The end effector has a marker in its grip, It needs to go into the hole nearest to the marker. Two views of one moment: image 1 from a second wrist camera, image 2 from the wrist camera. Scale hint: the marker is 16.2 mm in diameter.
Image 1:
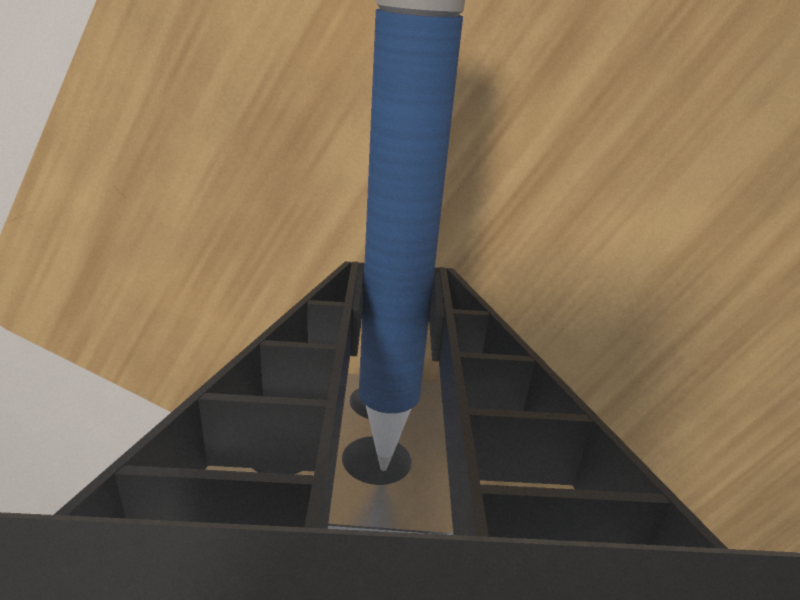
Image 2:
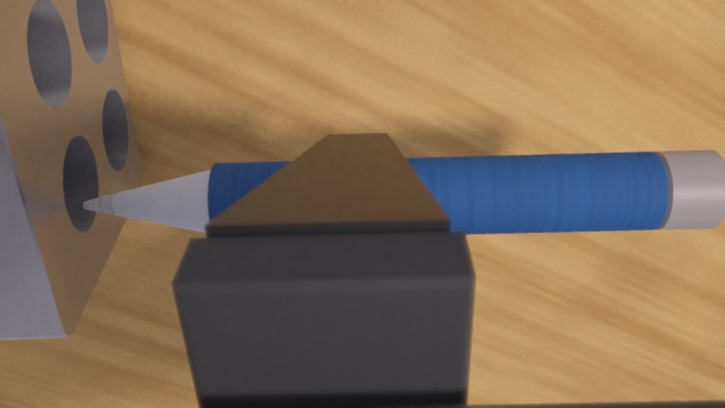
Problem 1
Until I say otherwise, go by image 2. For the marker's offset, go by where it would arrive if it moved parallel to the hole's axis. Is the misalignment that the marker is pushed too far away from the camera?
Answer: No
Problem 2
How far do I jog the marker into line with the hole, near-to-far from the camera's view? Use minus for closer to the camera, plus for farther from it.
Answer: +4 mm
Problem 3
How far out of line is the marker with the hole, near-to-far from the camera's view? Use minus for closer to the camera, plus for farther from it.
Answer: -4 mm
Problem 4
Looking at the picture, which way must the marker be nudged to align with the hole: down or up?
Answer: Up
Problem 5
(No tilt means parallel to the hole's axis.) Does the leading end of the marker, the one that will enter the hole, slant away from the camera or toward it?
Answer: away
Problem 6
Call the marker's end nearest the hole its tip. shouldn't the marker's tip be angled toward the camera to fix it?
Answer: yes
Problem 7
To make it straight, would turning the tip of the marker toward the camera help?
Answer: Yes
